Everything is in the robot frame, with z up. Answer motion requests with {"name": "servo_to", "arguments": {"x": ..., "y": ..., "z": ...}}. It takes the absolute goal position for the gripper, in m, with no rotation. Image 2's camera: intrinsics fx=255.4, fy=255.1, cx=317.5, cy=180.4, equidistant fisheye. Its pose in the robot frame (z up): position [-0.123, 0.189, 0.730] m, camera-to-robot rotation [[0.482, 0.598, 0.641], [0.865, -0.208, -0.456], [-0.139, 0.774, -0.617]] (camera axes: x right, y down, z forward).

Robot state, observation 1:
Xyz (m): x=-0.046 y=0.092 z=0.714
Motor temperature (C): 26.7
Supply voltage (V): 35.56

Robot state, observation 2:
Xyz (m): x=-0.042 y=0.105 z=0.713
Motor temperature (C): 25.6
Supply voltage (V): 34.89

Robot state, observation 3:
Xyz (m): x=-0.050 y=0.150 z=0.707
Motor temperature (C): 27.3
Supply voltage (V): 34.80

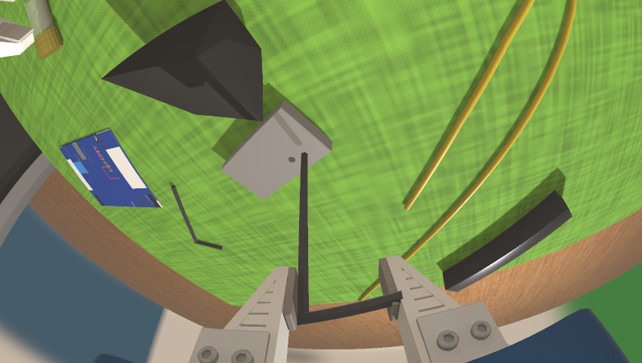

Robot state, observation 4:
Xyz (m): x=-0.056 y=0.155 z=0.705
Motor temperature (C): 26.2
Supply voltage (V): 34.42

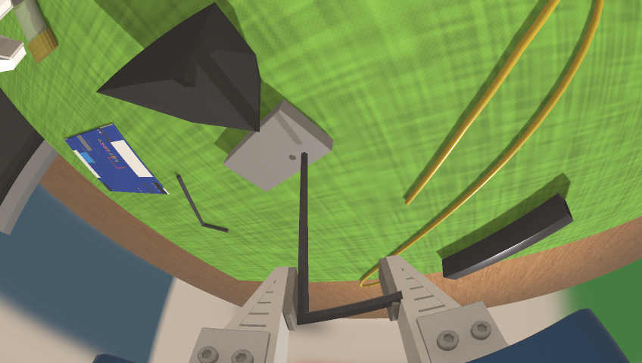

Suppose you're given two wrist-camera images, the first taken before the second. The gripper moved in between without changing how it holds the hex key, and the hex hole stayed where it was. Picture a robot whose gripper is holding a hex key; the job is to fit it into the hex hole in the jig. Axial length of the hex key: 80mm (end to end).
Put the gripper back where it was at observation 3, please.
{"name": "servo_to", "arguments": {"x": -0.050, "y": 0.150, "z": 0.707}}
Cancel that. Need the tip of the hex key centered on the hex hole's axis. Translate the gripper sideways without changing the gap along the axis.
{"name": "servo_to", "arguments": {"x": -0.054, "y": 0.145, "z": 0.705}}
